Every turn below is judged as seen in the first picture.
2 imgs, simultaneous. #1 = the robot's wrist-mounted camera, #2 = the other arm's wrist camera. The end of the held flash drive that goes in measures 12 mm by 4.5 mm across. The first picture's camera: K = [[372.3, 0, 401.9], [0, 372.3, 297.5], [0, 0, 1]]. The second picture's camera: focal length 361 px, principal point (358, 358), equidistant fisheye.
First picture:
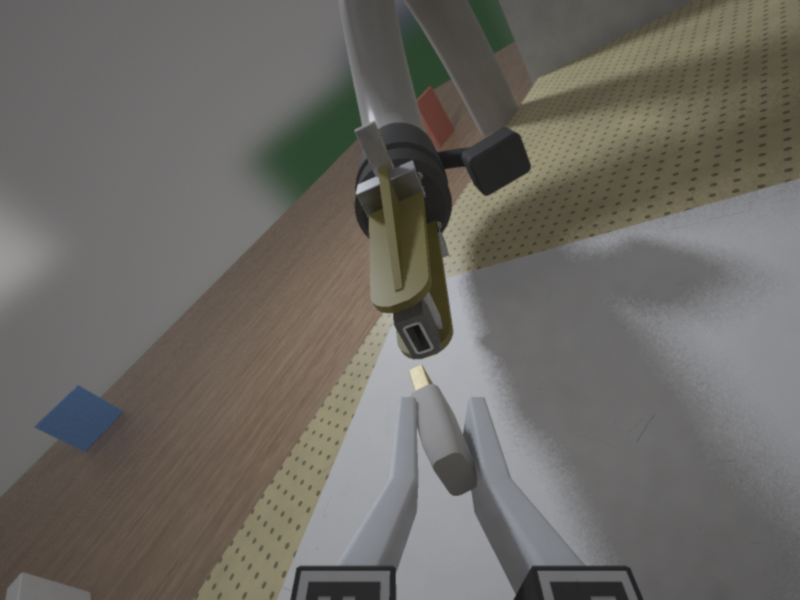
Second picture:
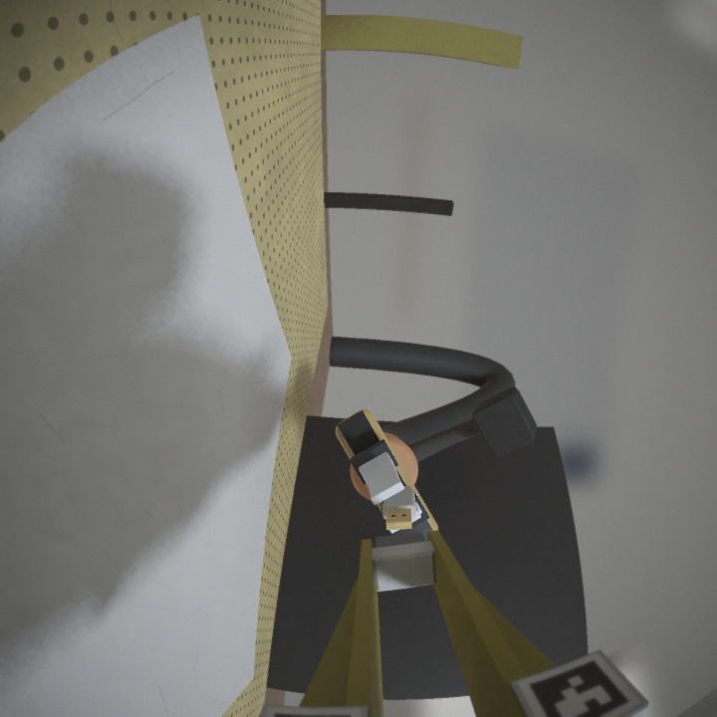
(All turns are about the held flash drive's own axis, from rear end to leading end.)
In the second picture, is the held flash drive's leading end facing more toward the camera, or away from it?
Toward
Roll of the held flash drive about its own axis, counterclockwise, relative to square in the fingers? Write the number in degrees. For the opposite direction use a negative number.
26
